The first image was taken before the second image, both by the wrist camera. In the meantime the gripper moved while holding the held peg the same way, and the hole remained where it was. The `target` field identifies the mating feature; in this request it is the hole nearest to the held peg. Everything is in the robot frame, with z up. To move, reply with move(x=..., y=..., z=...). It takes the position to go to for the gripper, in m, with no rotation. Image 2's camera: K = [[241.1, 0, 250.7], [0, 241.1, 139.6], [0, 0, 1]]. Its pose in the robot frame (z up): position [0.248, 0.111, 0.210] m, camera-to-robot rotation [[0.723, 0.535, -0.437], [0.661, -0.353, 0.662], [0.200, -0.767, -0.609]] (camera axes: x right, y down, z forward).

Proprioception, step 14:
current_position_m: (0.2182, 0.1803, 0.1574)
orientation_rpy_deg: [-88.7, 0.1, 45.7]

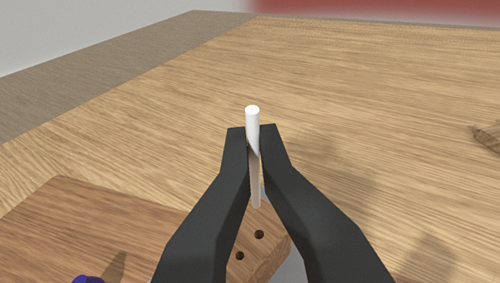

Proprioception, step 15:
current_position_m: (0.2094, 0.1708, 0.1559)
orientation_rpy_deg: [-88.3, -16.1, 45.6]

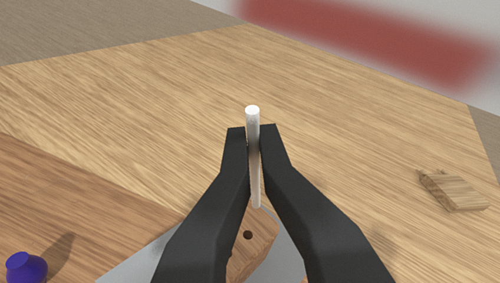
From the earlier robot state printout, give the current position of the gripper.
(0.2094, 0.1708, 0.1559)
